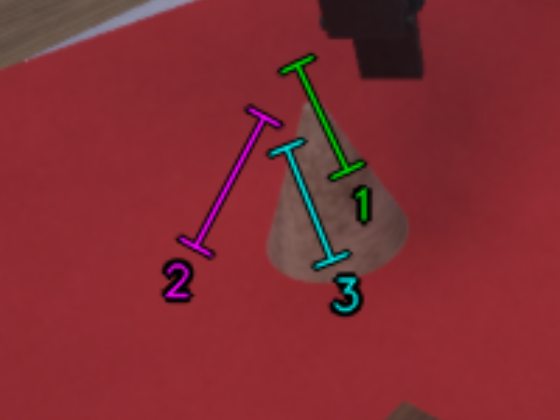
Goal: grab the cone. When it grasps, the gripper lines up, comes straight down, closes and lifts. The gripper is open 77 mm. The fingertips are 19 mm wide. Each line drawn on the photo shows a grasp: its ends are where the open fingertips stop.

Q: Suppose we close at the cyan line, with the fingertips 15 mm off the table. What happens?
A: It's held firmly, and lifts cleanly.
